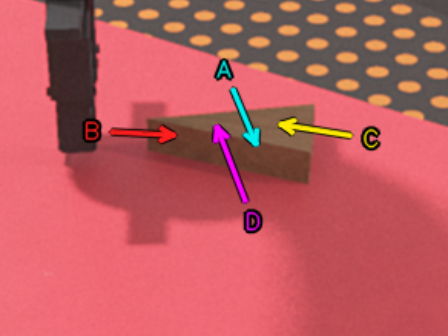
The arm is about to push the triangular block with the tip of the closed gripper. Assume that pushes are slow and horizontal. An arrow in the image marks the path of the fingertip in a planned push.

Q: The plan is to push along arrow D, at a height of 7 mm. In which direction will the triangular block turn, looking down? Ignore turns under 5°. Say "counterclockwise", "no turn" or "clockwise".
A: clockwise
